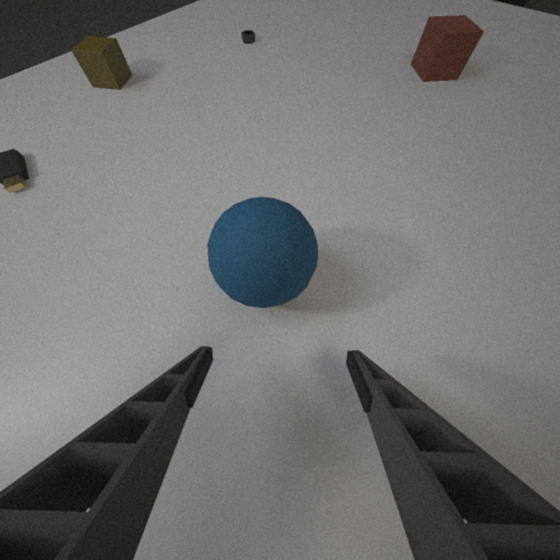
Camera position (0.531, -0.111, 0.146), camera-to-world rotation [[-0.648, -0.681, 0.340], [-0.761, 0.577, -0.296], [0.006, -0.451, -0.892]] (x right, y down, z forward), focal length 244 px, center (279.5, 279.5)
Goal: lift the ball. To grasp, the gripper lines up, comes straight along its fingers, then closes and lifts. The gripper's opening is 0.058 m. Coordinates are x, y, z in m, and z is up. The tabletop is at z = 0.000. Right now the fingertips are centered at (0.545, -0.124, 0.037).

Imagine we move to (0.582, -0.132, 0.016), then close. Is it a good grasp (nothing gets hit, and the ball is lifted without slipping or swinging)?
No.

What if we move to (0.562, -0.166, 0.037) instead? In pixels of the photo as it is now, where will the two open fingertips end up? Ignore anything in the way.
(263, 272) and (377, 274)

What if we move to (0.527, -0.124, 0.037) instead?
(237, 388) and (379, 391)

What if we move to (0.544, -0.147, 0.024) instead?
(258, 328) and (372, 331)
